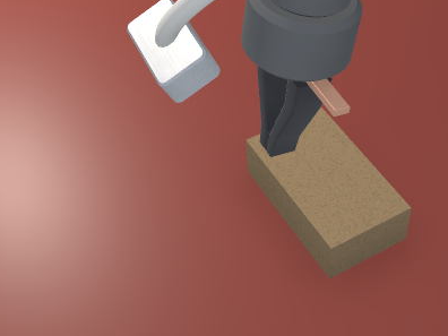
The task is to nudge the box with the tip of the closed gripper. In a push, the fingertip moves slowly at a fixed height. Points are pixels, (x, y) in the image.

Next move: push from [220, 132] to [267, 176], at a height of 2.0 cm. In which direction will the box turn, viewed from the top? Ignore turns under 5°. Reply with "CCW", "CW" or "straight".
CCW
